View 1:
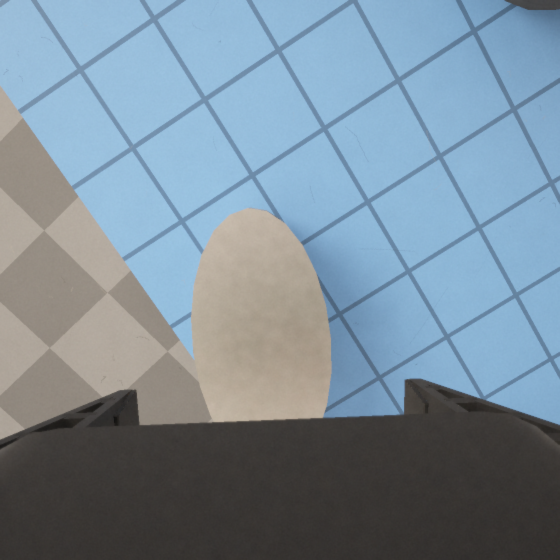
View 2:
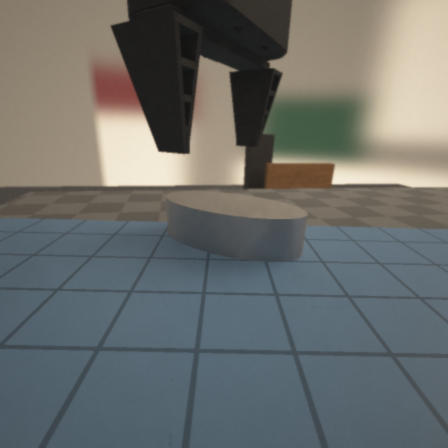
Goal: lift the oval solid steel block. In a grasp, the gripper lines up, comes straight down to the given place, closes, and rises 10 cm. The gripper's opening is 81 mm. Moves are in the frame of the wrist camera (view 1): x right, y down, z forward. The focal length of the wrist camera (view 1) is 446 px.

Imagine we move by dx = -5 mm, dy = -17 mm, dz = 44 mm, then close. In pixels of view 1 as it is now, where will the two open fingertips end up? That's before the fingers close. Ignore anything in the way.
(161, 340) and (361, 333)

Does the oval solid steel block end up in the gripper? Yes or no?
Yes

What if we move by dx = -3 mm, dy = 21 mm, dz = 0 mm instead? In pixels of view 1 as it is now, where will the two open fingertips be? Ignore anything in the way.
(129, 486) and (393, 474)
